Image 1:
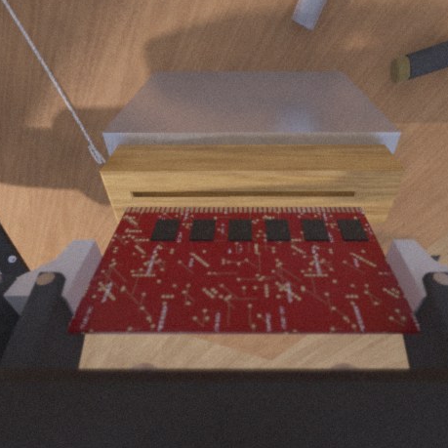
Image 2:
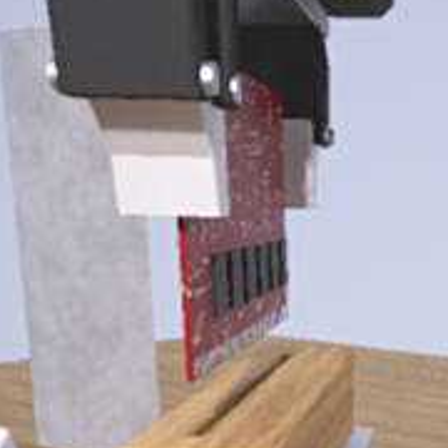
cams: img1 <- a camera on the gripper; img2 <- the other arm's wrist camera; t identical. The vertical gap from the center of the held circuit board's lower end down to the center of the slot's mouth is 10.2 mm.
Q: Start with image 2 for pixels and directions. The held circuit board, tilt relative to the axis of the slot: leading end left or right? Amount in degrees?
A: 0°
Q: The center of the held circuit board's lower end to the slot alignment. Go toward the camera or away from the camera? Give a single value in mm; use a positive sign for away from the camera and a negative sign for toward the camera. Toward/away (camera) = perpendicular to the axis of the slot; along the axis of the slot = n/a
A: -0.1
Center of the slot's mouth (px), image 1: [243, 195]
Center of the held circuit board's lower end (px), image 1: [244, 208]
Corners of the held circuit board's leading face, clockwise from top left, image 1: [133, 206], [354, 206], [353, 209], [134, 209]
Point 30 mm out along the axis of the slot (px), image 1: [244, 239]
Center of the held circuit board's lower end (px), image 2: [248, 343]
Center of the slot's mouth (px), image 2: [250, 386]
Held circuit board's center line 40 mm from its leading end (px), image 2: [240, 164]
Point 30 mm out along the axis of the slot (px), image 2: [245, 257]
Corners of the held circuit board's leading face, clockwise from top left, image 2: [190, 379], [280, 318], [286, 318], [198, 379]
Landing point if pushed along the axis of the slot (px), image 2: [249, 386]
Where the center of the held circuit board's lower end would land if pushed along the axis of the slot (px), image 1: [243, 194]
